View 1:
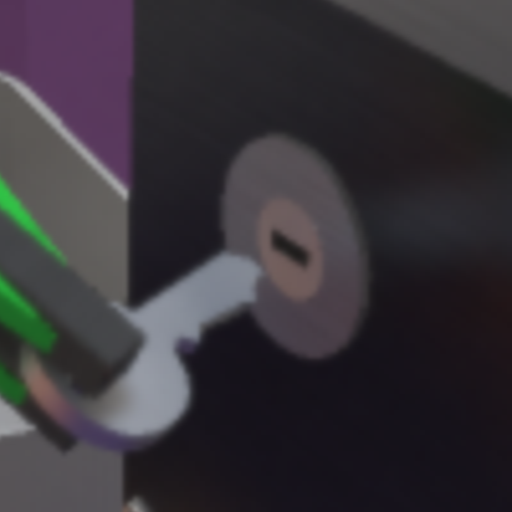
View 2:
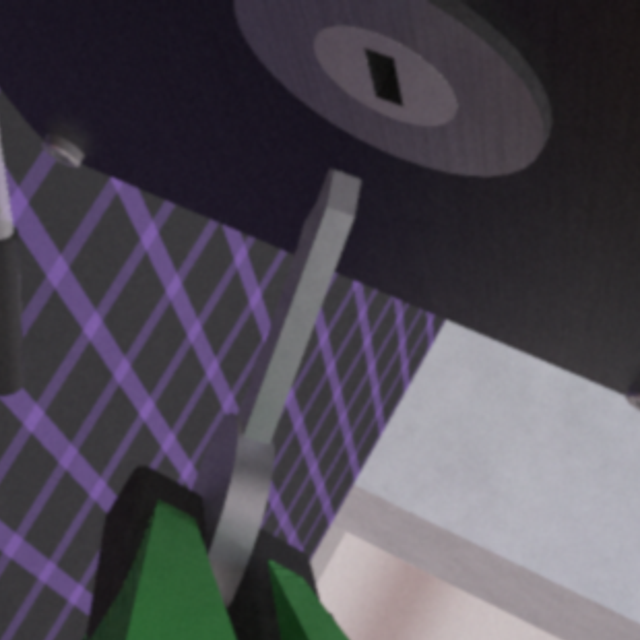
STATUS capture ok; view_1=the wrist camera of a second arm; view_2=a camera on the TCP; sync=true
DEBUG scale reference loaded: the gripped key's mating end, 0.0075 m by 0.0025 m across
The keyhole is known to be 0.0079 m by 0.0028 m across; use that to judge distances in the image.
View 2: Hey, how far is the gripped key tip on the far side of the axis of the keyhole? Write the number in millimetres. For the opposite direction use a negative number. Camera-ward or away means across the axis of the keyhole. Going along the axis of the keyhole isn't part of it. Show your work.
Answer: View 2: tip at (345, 173), keyhole at (384, 77)
View 1: tip at (252, 272), keyhole at (290, 249)
Let g be the gap along the axis, d the offset away from view 2's camera, and s the offset to the right in view 2
s ≈ 0.9 mm
In view 2 it looks 8.4 mm out along the axis: 0.91 g + 0.41 d = 8.4
In view 1 it looks 1.4 mm across the axis (down is positive): 0.81 d - 0.58 s = 1.4
Solving: g = 8.2 mm, d = 2.4 mm
Answer: 2.4
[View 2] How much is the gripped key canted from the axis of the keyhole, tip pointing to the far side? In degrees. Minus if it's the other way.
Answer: -20
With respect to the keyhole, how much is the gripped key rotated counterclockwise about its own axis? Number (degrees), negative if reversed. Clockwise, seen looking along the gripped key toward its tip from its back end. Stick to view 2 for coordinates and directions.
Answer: -30
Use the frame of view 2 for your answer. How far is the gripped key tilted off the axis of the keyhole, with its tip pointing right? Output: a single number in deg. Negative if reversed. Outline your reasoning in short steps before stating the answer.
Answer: Tip at (345, 173)
30 mm back along its center line: (230, 487)
If it were straight, that would be at (180, 478)
The difference has a component of 50.9 px right
At about 11.24 px/mm, that's 50.9 / 11.24 = 4.5 mm
Its back end leans asin(4.5 / 30) = 9° that way, so its tip points left
Answer: -9
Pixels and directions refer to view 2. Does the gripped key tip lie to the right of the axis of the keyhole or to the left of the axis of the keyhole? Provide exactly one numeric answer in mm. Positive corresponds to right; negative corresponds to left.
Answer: 0.9
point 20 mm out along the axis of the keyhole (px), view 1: (164, 287)
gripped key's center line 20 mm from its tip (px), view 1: (167, 330)
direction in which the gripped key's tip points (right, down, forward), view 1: [0.48, -0.45, 0.75]
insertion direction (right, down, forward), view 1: [0.77, -0.31, 0.56]
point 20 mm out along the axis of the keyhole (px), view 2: (274, 281)
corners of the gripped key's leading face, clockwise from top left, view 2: (329, 168), (355, 177), (360, 179), (334, 169)
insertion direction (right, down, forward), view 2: [0.47, -0.88, 0.08]
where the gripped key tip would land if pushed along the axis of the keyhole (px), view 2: (388, 93)
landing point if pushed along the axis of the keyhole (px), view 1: (302, 256)
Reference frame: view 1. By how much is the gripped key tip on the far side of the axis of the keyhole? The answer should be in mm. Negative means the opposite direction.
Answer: -2.1
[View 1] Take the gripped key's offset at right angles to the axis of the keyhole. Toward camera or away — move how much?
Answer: 2.1 mm away from the camera.
